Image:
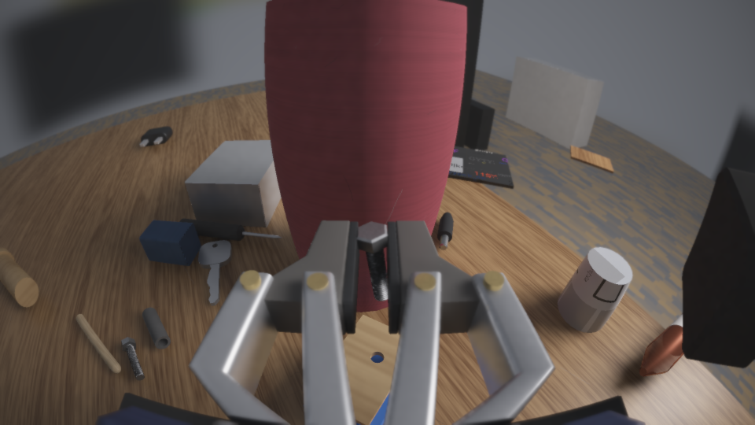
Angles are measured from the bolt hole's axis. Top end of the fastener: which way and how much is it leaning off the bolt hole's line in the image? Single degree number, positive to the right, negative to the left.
-9°

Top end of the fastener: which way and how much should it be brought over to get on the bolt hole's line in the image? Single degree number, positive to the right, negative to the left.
9°

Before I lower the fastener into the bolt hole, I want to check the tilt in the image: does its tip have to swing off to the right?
No
